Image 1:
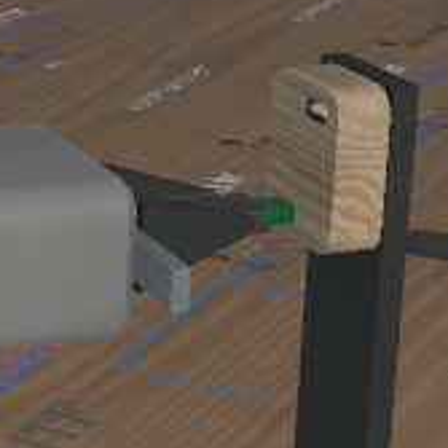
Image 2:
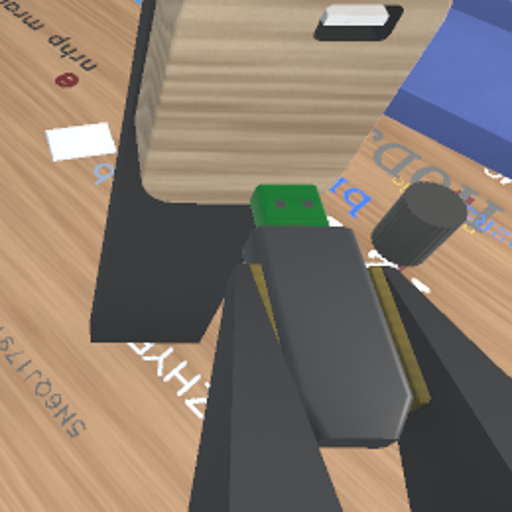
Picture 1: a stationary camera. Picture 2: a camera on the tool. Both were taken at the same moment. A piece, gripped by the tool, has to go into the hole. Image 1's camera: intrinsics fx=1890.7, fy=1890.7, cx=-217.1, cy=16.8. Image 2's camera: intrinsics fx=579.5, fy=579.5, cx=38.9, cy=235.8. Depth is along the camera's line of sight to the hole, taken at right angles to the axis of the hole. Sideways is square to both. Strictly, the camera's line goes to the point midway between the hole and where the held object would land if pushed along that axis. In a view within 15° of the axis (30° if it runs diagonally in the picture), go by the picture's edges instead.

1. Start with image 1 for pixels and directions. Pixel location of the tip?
(286, 209)
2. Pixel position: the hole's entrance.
(316, 111)
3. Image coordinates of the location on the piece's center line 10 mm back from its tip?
(259, 212)
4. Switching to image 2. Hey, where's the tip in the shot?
(282, 193)
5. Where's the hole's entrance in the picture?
(357, 23)
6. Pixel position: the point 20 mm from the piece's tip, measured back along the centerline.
(307, 279)
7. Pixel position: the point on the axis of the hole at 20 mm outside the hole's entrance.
(400, 110)
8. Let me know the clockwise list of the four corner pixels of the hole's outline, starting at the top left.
(327, 4), (407, 5), (386, 41), (310, 40)
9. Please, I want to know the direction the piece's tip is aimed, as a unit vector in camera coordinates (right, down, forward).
[0.01, -0.82, 0.57]
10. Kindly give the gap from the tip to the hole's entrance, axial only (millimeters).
7.5
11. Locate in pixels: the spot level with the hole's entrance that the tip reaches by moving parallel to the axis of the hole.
(274, 165)
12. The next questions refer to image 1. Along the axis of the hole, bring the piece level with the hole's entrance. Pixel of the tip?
(306, 207)
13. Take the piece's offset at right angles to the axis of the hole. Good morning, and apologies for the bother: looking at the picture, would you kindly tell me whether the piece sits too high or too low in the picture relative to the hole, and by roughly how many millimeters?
Too low, by 31.2 mm
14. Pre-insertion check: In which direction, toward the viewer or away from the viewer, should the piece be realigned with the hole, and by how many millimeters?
Toward the viewer, 13.4 mm
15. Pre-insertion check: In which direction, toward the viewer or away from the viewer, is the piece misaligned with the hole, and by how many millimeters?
Away from the viewer, 13.4 mm
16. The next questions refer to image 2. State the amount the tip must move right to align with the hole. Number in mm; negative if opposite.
20.4
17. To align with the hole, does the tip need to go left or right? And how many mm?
20.4 mm right
